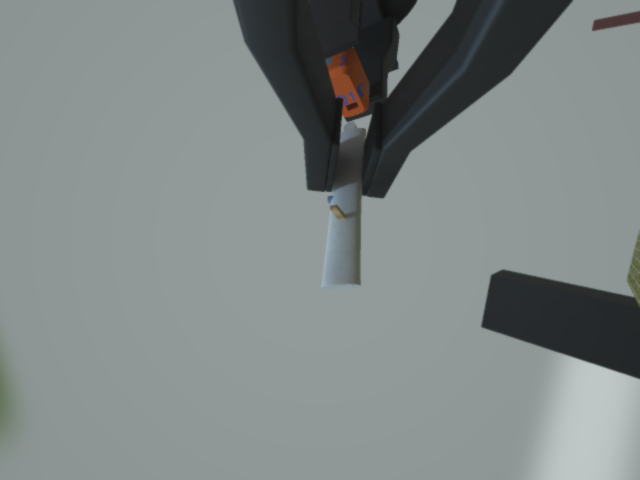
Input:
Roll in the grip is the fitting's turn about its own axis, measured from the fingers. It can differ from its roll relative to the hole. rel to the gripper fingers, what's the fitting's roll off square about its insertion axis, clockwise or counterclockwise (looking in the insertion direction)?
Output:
counterclockwise
